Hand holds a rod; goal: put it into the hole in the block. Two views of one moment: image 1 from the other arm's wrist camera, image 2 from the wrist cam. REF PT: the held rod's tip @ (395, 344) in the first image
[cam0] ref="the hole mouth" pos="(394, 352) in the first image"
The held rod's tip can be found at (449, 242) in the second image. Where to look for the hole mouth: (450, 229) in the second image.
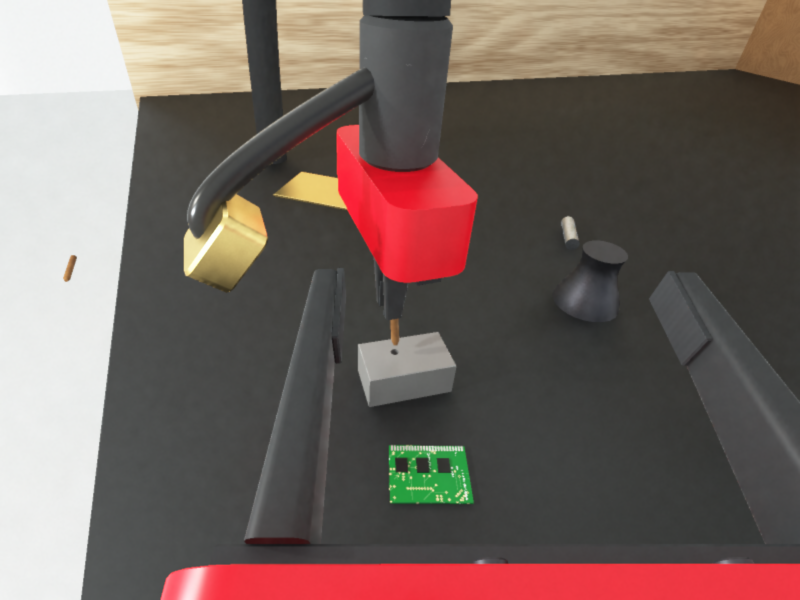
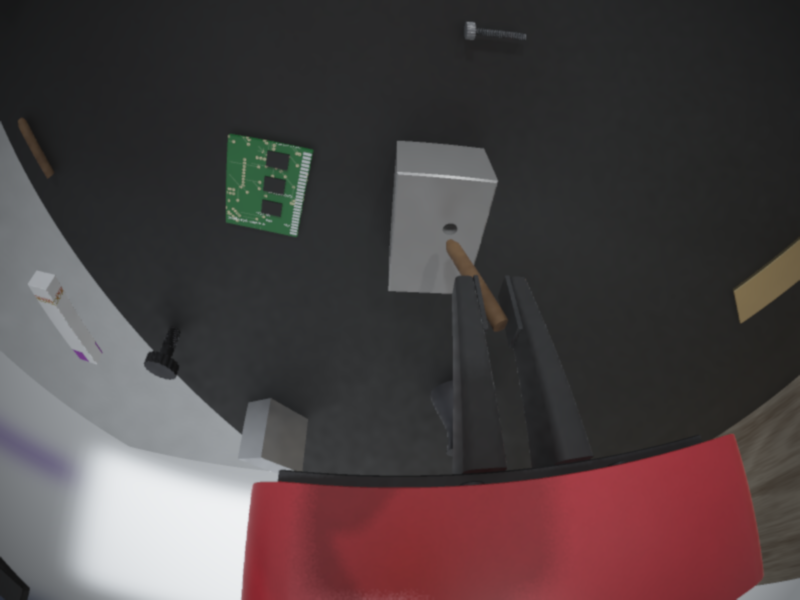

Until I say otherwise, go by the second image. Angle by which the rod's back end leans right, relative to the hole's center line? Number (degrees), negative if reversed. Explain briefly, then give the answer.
Tip at (449, 242)
30 mm back along its center line: (483, 296)
If it were straight, that would be at (458, 299)
The difference has a component of 26.1 px right
At about 2.88 px/mm, that's 26.1 / 2.88 = 9.1 mm
Its back end leans asin(9.1 / 30) = 18° that way, so its tip points left
Final answer: 18
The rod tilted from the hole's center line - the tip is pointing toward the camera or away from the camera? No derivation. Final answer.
toward
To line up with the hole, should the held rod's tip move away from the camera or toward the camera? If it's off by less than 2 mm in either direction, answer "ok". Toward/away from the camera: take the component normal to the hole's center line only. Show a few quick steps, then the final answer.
The second image: tip at (449, 242), hole at (450, 229)
The first image: tip at (395, 344), hole at (394, 352)
Let g be the gap along the axis, d the offset away from the second image's camera, and s the offset to the right in the second image
s ≈ -1.1 mm
In the second image it looks 5.1 mm out along the axis: 0.63 g + 0.78 d = 5.1
In the first image it looks 0.2 mm across the axis (right is positive): 0.81 d - 0.58 s = 0.2
Solving: g = 8.8 mm, d = -0.5 mm
Final answer: ok
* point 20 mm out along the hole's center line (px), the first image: (396, 332)
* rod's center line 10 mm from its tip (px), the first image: (394, 332)
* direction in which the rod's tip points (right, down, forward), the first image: [0.05, 0.93, 0.36]
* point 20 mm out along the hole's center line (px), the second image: (455, 262)
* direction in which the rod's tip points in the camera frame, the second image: [-0.32, -0.73, 0.60]
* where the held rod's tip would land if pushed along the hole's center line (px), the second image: (447, 228)
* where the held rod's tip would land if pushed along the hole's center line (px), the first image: (394, 353)
